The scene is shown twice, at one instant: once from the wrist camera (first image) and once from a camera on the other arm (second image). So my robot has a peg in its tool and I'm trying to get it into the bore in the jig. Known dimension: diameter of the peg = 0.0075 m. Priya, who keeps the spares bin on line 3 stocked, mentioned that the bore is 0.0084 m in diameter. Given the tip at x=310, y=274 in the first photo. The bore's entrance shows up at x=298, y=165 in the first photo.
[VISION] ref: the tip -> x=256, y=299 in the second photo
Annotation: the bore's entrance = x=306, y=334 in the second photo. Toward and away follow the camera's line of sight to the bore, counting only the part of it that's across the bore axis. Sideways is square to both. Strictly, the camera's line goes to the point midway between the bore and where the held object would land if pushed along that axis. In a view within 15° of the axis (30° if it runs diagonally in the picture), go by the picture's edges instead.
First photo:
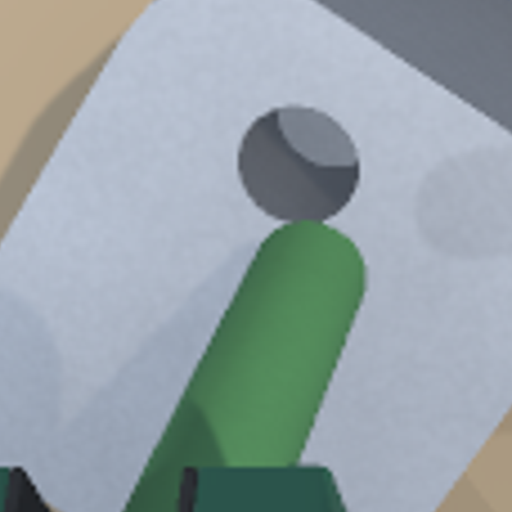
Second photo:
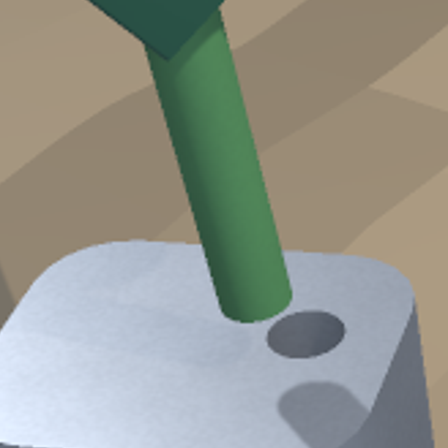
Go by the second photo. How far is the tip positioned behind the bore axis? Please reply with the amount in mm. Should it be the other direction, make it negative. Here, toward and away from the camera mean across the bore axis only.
-3.0

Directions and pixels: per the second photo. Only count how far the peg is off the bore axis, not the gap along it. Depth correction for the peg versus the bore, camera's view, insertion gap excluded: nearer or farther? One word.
farther

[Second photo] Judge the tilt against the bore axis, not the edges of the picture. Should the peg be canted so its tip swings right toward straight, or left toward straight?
Left

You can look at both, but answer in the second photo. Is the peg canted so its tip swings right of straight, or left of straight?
Right
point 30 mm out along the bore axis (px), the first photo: x=187, y=339
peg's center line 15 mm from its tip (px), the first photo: x=261, y=381
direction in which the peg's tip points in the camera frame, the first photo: [-0.01, -0.40, 0.92]
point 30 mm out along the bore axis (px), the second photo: x=261, y=86
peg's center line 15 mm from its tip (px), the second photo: x=223, y=178
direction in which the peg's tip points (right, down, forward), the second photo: [0.11, 0.73, 0.68]
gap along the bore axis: 7.6 mm
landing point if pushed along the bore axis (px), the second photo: x=267, y=357
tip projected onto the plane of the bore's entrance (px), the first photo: x=331, y=234
